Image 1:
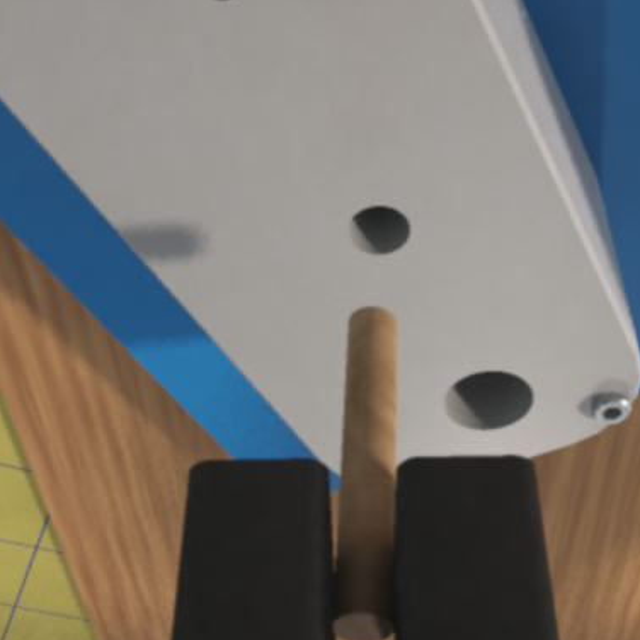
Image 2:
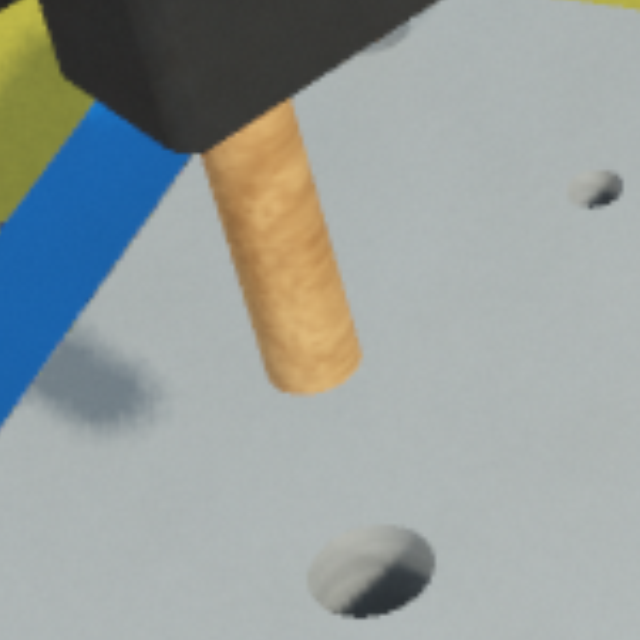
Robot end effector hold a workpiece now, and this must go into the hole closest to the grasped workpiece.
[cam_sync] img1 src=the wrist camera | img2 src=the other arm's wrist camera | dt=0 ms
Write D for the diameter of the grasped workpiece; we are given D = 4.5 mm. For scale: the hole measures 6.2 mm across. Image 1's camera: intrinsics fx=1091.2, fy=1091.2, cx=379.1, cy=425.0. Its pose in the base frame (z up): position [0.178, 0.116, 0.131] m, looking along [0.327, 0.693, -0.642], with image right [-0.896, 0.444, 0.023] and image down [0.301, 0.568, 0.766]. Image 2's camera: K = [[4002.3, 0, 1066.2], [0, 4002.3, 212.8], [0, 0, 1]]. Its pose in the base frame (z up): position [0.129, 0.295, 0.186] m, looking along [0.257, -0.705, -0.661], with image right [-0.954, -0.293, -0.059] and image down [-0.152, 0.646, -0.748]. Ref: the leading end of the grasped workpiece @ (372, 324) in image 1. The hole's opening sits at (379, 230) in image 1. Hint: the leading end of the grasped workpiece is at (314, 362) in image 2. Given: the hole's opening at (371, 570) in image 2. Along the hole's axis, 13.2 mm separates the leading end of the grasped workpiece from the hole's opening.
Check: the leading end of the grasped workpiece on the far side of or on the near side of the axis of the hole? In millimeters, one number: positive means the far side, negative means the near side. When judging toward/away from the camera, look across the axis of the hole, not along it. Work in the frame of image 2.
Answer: +0.9

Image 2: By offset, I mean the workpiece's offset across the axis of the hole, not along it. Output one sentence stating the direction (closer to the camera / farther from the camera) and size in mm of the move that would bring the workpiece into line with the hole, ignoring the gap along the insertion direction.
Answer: Move it 0.9 mm closer to the camera.

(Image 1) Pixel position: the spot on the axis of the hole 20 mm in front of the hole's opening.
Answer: (384, 381)

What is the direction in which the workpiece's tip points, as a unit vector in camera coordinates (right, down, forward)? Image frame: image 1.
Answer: [0.02, -0.77, 0.64]

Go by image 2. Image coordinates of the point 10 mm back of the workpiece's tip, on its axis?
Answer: (266, 197)

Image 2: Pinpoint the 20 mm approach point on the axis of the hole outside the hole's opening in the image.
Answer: (294, 264)

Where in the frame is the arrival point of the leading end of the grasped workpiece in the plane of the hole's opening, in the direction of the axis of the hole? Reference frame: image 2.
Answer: (363, 559)

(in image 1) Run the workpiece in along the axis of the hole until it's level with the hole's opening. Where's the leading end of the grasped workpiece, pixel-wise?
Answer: (370, 229)
